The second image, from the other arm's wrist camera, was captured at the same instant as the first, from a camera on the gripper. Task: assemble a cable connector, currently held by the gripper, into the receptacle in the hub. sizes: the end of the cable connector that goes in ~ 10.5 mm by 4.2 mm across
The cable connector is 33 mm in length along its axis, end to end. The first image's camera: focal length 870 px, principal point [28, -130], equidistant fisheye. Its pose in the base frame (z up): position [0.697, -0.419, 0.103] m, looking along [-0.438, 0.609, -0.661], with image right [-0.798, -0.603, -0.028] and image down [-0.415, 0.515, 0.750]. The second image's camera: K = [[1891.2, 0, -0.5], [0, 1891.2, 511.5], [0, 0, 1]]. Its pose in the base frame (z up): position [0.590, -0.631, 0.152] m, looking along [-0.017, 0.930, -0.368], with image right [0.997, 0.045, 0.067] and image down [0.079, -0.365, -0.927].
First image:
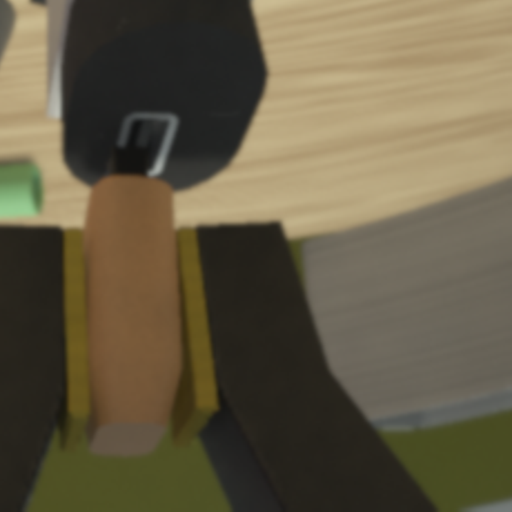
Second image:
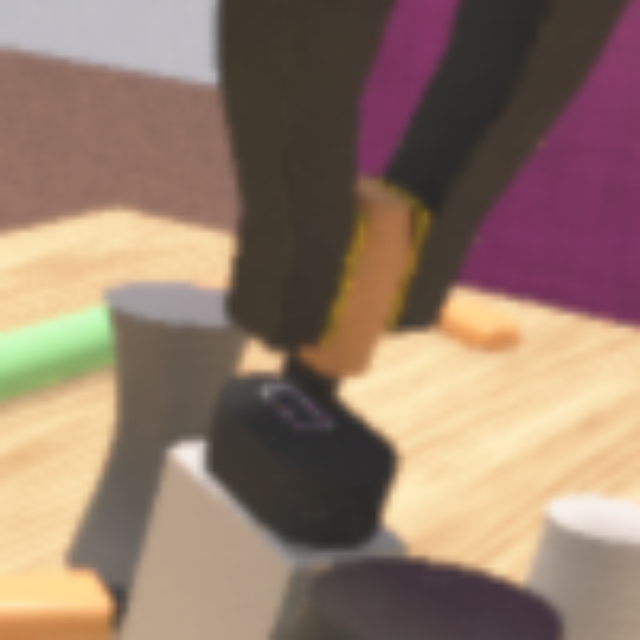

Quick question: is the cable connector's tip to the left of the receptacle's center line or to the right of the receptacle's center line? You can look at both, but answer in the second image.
right
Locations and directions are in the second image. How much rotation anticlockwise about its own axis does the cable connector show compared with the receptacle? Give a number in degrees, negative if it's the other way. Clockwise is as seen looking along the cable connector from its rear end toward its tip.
2.2
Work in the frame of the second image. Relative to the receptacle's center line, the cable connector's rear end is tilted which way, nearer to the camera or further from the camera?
further
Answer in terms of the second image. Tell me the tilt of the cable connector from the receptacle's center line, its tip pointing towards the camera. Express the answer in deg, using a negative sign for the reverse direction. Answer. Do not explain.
2.3
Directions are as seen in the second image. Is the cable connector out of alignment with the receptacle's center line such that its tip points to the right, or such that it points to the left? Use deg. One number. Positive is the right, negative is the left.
-1.4
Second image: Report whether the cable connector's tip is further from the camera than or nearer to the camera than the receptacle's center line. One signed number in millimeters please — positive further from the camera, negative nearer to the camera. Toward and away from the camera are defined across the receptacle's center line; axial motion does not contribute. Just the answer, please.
2.5
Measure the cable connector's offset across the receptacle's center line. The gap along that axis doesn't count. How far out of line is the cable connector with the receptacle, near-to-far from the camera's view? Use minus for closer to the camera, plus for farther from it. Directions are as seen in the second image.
+2.5 mm
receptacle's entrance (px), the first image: [143, 145]
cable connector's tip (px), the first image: [124, 170]
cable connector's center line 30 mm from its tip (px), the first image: [126, 412]
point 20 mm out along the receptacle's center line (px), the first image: [157, 295]
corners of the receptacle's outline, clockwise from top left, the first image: [132, 117], [171, 118], [153, 172], [116, 171]
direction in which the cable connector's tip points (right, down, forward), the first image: [0.06, -0.59, 0.80]
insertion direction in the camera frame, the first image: [0.01, -0.59, 0.81]
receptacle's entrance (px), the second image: [296, 408]
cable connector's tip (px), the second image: [307, 387]
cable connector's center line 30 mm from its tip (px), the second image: [366, 209]
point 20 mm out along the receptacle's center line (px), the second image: [331, 293]
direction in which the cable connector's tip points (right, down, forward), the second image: [-0.21, 0.84, 0.50]
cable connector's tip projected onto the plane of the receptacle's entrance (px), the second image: [302, 402]
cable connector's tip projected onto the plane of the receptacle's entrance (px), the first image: [123, 151]
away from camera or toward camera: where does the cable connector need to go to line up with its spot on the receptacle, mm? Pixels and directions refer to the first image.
toward camera, 0.8 mm
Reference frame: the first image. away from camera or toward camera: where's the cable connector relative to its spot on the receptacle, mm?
away from camera, 0.8 mm
